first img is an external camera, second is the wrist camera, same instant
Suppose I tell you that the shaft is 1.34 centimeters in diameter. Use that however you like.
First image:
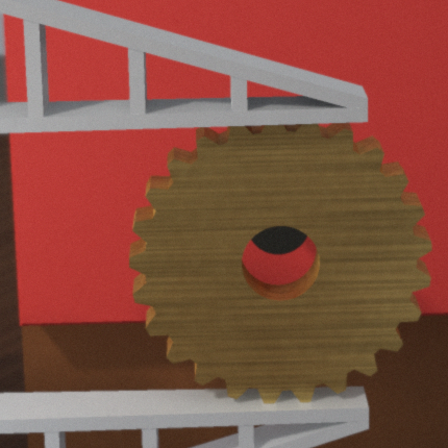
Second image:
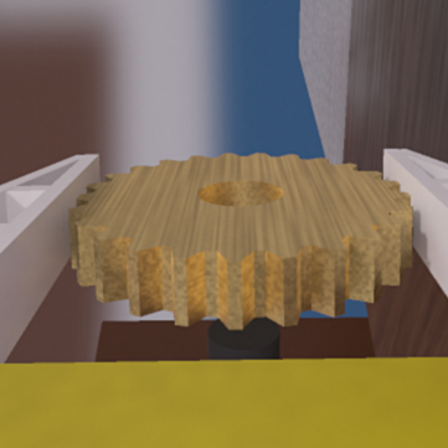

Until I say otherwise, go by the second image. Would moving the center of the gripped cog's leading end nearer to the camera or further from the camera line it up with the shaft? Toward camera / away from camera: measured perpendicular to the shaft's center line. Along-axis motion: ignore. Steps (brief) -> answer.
The second image: leading end at [241, 244], shaft at [243, 330]
The first image: leading end at [278, 248], shaft at [278, 224]
Let g be the gap along the axis, d the offset away from the second image's camera, and s the offset to the right in the second image
s ≈ -0.1 mm
In the second image it looks 14.5 mm out along the axis: 0.88 g + 0.48 d = 14.5
In the first image it looks -0.8 mm across the axis (right is positive): 0.99 d - 0.14 s = -0.8
Solving: g = 16.9 mm, d = -0.8 mm
Answer: further
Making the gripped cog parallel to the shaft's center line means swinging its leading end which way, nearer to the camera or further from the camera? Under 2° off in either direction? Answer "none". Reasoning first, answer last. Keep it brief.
Leading end at [241, 244]
10 mm back along its center line: [240, 190]
If it were straight, that would be at [240, 190]
The difference has a component of 0.0 px nearer to the camera
At about 1.67 px/mm, that's 0.0 / 1.67 = 0.0 mm
Its rear end leans asin(0.0 / 10) = 0° that way
Answer: none
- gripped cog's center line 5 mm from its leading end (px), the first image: [279, 256]
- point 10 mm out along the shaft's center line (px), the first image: [280, 238]
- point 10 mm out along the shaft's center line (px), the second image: [242, 279]
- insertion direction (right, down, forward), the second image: [0.02, 0.99, 0.14]
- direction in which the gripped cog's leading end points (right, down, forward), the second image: [0.02, 0.99, 0.14]
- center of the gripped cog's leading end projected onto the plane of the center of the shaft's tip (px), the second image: [243, 332]
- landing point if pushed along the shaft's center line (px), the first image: [274, 224]
